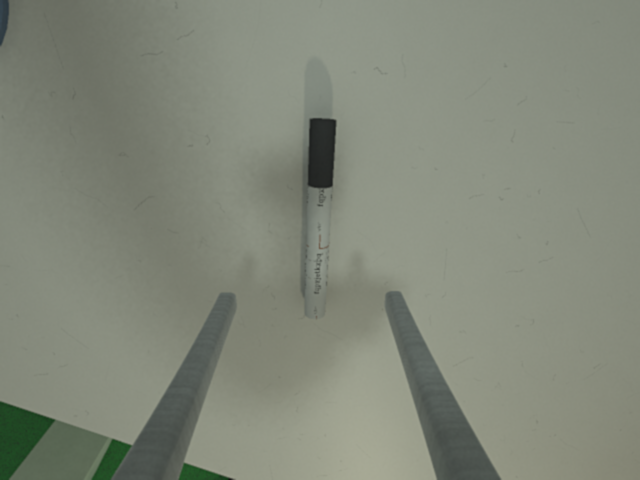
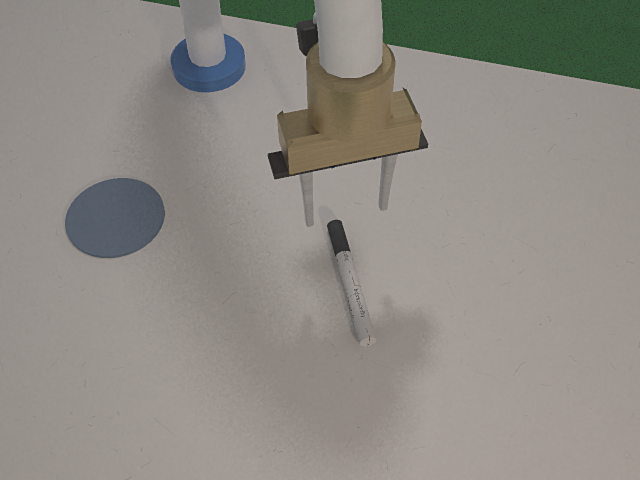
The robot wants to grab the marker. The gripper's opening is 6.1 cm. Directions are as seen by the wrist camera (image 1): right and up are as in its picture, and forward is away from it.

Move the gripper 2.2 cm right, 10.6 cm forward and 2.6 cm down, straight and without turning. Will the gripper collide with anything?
No.

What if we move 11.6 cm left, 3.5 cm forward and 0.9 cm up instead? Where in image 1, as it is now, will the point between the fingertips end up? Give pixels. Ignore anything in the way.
[86, 271]

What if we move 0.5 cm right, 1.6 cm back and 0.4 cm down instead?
[323, 320]

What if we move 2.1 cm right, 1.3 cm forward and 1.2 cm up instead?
[358, 268]

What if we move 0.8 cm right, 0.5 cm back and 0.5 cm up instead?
[329, 289]
